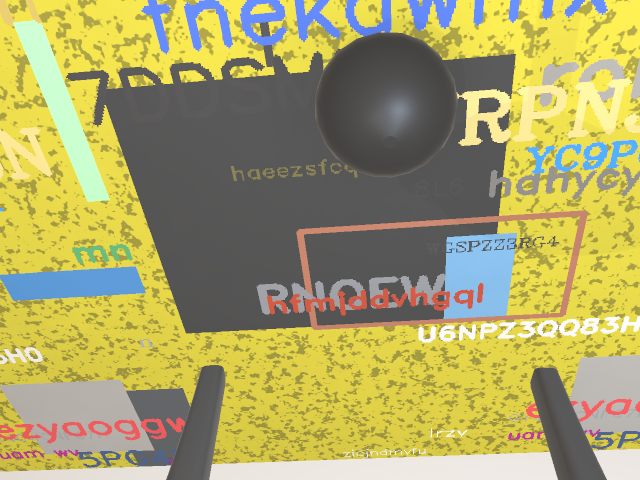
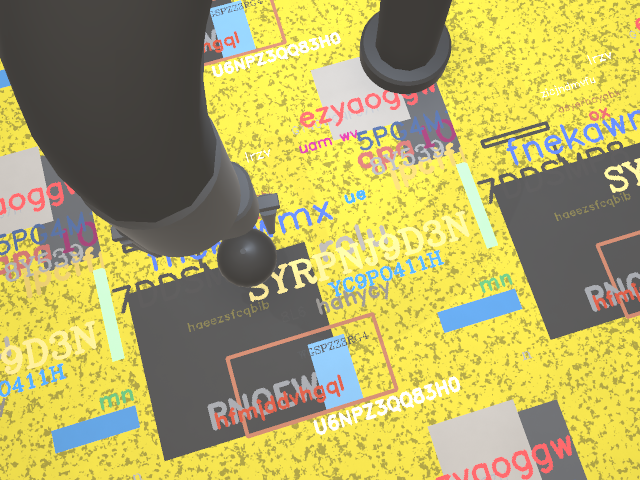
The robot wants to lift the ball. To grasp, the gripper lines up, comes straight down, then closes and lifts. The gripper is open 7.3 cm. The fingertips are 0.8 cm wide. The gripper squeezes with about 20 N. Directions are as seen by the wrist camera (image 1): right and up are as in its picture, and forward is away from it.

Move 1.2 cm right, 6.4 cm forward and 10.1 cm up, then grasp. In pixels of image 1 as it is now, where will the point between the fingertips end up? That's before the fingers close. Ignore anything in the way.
[395, 38]

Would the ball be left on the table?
Yes
